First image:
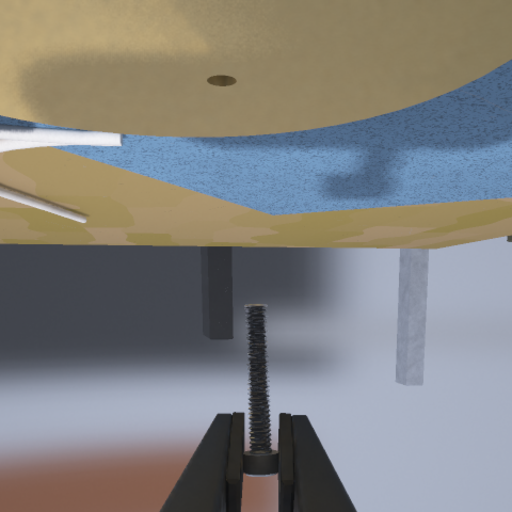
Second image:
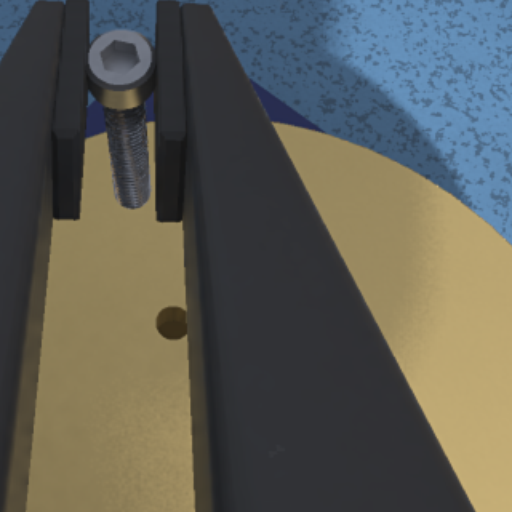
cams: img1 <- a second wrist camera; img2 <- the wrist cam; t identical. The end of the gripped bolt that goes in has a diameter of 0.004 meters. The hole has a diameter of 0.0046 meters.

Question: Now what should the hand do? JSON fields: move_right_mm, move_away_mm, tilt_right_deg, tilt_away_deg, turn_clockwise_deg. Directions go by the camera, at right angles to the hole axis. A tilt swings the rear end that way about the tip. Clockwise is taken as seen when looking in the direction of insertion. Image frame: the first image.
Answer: {"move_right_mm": -4.9, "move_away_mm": -0.3, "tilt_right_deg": -1, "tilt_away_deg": 5, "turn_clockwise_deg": 0}
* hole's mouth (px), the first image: [221, 80]
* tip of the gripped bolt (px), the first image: [255, 304]
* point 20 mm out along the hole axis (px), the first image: [224, 215]
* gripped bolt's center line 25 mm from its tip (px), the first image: [260, 452]
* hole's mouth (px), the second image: [173, 322]
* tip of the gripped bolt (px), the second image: [132, 192]
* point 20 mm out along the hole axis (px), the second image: [176, 255]
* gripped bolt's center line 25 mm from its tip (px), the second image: [121, 78]
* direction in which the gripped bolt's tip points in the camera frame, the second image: [0.04, 0.55, 0.83]
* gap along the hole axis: 34.3 mm
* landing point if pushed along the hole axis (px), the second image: [135, 319]
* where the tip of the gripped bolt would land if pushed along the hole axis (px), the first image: [253, 81]
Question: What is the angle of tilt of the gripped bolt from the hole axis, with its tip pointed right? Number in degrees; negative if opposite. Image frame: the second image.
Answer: 1
